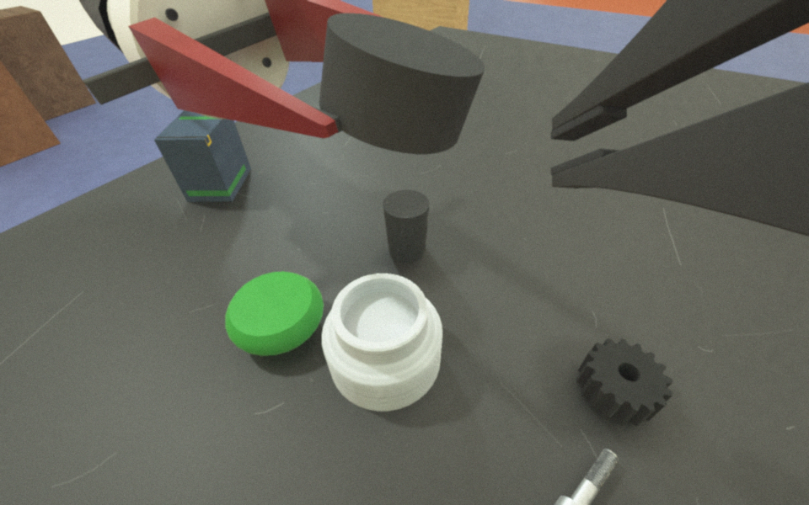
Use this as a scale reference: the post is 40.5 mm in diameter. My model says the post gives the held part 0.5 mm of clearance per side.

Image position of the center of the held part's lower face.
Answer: [391, 116]
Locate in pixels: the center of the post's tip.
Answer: [379, 307]
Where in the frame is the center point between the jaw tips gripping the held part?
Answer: [402, 89]
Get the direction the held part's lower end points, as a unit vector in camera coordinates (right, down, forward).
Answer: [-0.25, 0.71, 0.66]
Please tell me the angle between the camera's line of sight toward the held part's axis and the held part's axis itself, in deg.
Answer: 68
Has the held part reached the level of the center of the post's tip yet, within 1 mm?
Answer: No
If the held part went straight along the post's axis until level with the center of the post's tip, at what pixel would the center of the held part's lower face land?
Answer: [399, 273]
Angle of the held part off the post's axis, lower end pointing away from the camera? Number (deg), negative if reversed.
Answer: -1
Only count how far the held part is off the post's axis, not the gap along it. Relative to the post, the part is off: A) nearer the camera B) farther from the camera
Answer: B
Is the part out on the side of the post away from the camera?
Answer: Yes
